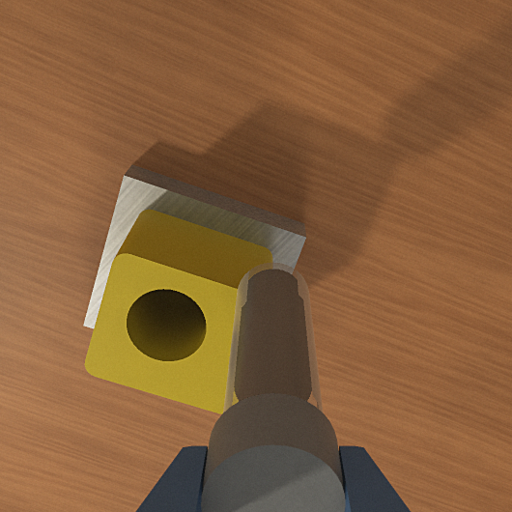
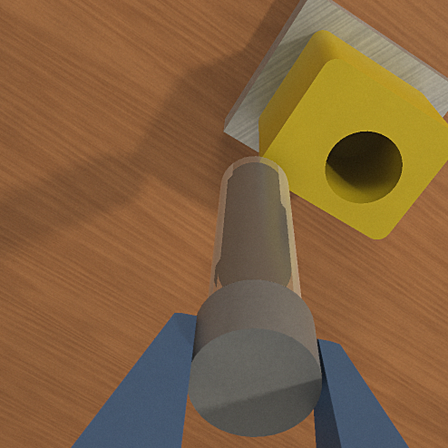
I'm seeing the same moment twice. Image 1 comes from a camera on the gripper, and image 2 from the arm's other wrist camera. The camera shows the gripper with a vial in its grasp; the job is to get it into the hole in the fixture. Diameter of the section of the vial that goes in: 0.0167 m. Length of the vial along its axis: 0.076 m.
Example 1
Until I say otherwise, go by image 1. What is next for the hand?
Move the vial 23.6 mm left and 13.9 mm away from the camera. Then push it straight in.
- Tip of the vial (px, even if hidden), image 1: [273, 294]
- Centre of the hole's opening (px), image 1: [166, 326]
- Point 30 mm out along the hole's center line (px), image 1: [147, 388]
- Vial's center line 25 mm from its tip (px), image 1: [273, 342]
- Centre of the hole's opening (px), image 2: [363, 168]
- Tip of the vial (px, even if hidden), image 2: [254, 186]
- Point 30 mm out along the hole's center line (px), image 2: [383, 220]
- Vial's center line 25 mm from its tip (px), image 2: [254, 231]
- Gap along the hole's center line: 3.3 mm
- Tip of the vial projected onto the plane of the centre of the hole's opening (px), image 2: [254, 181]
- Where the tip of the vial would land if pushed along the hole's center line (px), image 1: [273, 289]

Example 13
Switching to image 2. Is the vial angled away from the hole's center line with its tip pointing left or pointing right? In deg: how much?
0°
